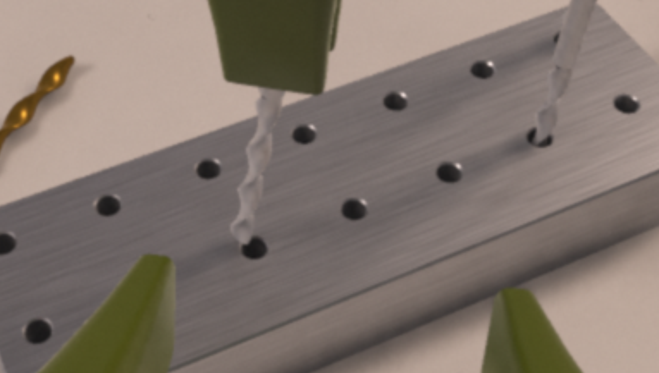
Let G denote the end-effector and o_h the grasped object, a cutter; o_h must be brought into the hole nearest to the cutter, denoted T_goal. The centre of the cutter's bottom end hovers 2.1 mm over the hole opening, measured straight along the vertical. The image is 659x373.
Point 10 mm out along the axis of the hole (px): x=253, y=214
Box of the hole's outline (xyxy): [240, 236, 267, 258]
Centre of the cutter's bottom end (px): x=240, y=236
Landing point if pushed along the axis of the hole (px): x=240, y=242
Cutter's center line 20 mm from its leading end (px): x=255, y=166
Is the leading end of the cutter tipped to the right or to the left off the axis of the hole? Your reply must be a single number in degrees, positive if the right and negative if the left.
-8.2
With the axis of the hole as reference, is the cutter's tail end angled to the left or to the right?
Right
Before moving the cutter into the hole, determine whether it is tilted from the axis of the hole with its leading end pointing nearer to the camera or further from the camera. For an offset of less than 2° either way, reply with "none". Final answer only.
none
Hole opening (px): x=254, y=247
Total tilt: 8.3°
